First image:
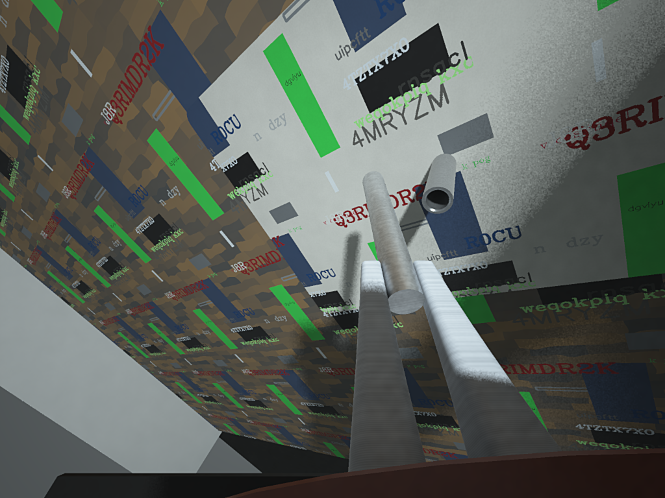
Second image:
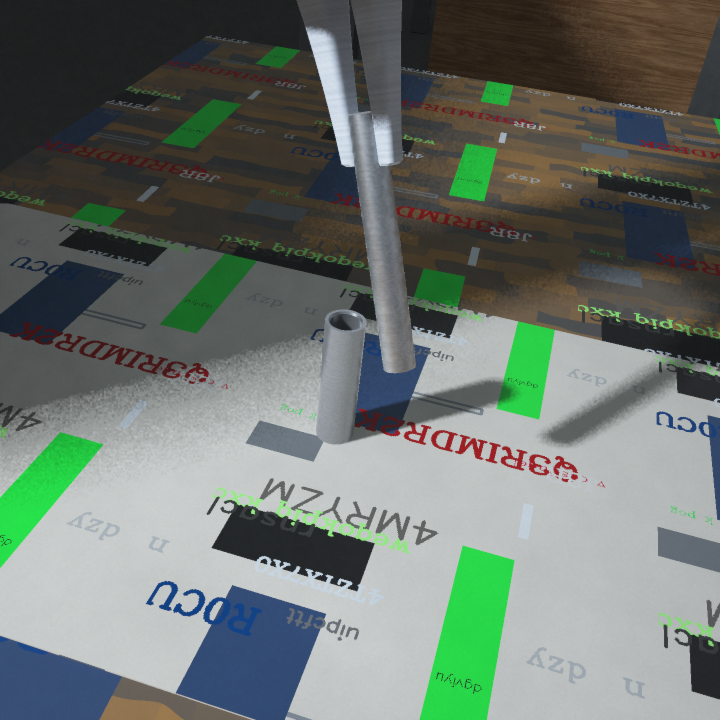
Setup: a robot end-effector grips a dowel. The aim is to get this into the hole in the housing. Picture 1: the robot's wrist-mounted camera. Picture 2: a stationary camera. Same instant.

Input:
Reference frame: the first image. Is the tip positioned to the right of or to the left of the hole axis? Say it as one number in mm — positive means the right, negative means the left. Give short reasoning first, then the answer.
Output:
Tip at [372, 181], hole at [437, 200]
Gap along the axis ≈ 2.1 mm
Pushed straight in, it lands at [374, 179]
Its miss has a component of 66.5 px to the left
Scale that way ≈ 1.96 px/mm
Offset = 66.5 / 1.96 = 33.9 mm
Answer: -33.9
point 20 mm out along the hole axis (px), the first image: [433, 219]
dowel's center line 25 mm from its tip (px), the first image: [379, 204]
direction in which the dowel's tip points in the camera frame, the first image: [0.00, -0.62, 0.78]
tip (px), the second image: [399, 367]
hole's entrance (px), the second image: [345, 320]
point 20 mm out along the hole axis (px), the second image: [350, 272]
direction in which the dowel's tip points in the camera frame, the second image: [0.14, 0.93, 0.33]
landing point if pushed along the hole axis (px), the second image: [399, 372]
